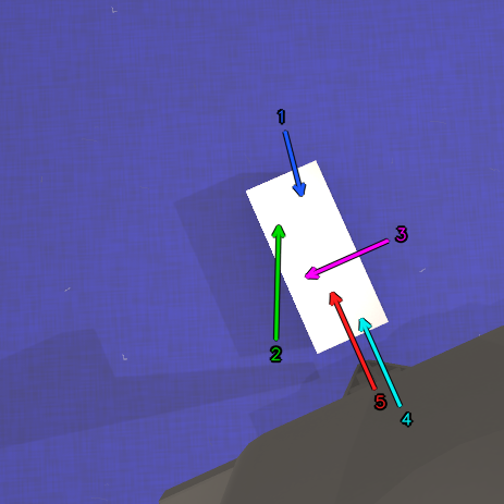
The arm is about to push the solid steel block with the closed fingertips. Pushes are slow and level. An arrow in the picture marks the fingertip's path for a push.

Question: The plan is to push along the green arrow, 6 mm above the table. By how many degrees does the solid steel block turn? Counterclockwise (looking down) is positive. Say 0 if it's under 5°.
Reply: -12
